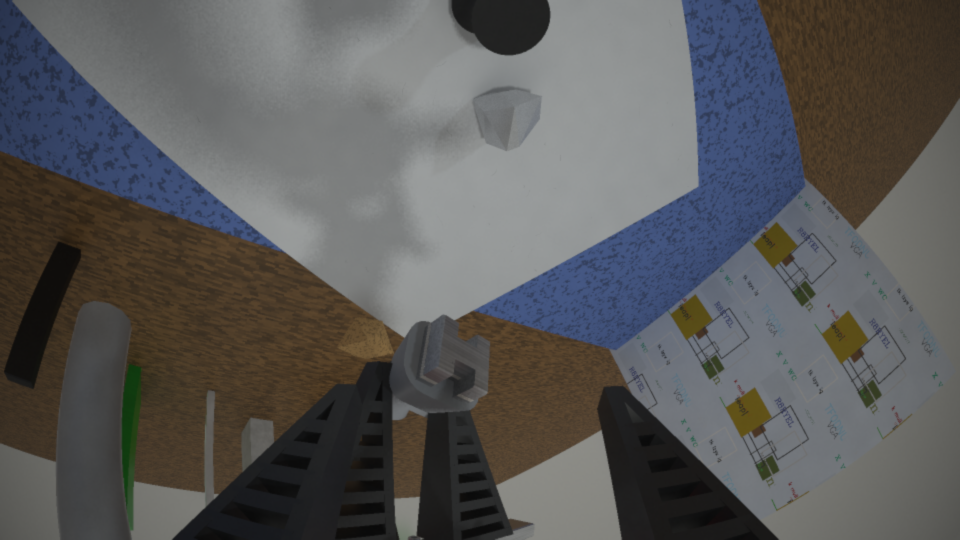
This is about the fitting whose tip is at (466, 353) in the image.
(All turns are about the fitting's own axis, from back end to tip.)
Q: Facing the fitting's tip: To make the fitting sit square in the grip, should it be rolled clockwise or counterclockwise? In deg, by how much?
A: counterclockwise, 19.8°

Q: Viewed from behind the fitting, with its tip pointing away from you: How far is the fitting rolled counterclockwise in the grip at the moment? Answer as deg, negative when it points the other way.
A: 19.8

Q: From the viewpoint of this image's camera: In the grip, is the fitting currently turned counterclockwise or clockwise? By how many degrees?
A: clockwise, 19.8°
